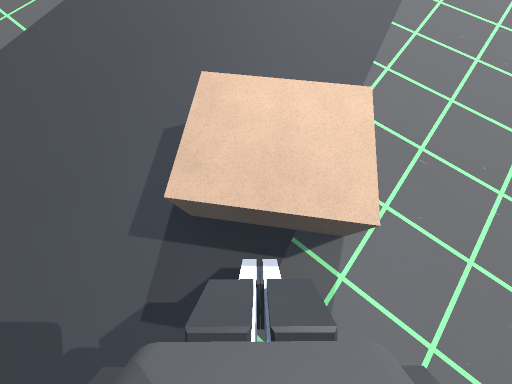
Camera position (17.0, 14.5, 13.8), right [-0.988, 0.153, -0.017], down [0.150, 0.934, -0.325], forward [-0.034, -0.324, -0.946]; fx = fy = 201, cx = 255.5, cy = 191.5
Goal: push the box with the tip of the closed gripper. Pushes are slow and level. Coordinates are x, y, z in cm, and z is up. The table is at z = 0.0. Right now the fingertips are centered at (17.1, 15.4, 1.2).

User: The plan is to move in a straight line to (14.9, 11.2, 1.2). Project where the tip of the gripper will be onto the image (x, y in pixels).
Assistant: (284, 201)

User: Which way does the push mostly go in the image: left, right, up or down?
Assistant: up

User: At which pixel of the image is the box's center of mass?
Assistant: (274, 155)

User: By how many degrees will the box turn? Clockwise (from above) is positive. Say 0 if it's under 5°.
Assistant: -11

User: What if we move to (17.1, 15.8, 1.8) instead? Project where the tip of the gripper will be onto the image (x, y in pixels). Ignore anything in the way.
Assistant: (261, 285)

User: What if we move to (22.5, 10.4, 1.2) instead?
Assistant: (165, 209)

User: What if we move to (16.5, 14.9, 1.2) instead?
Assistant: (269, 266)

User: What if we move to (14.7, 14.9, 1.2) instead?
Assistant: (299, 262)
